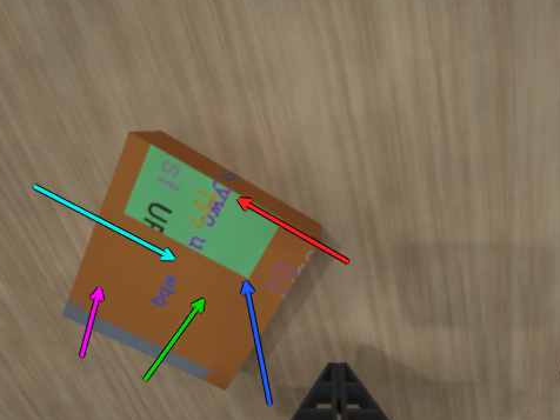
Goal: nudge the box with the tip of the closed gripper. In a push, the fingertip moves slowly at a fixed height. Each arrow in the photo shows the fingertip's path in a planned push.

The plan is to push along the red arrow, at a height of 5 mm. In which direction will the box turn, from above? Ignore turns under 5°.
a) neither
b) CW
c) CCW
c
